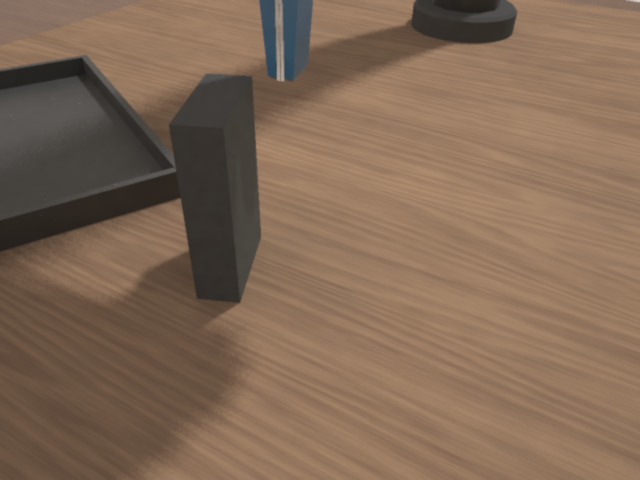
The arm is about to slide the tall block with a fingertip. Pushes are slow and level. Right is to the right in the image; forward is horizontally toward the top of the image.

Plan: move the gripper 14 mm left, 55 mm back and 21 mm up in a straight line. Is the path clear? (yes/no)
yes
